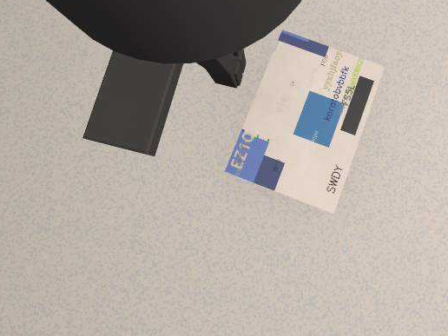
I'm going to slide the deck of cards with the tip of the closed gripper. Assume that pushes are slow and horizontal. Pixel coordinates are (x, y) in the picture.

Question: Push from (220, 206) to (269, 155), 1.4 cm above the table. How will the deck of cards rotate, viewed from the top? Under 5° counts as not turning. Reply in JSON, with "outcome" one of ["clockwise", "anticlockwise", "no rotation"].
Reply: {"outcome": "no rotation"}
